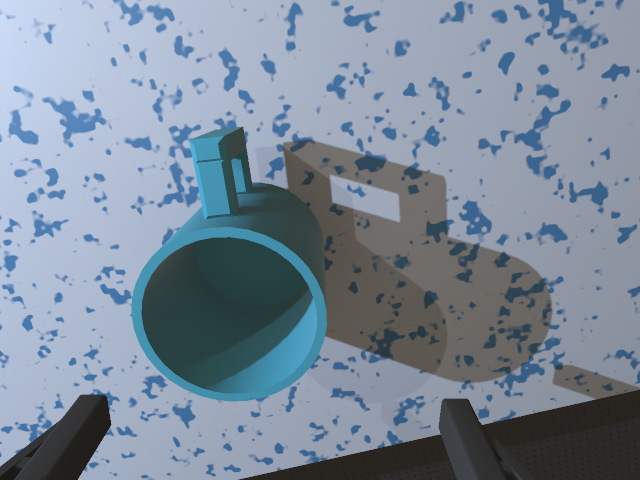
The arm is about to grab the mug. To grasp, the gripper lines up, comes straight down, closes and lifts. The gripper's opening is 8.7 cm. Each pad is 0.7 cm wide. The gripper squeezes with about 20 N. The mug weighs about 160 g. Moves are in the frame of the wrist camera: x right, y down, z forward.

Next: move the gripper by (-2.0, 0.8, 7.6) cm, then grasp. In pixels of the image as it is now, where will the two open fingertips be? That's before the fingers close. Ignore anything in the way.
(144, 363) and (346, 365)

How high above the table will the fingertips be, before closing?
4.9 cm

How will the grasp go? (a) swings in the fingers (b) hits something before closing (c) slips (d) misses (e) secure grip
c
